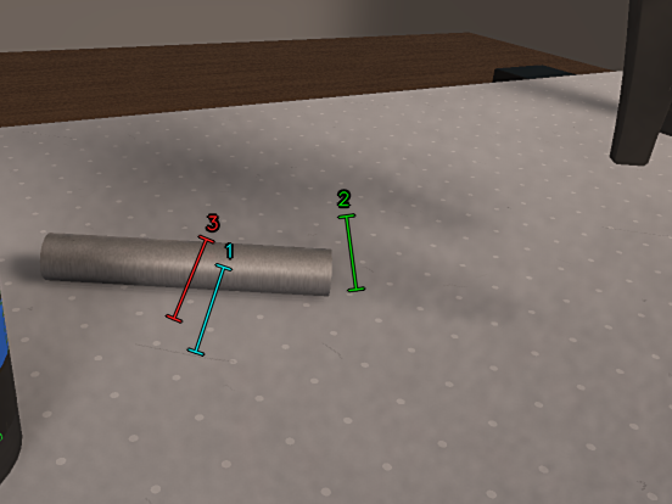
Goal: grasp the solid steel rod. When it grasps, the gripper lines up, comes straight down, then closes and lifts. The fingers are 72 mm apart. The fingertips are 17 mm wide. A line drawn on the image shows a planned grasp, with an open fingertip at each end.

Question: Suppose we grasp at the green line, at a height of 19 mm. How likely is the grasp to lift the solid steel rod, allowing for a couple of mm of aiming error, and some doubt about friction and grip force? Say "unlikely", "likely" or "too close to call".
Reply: unlikely
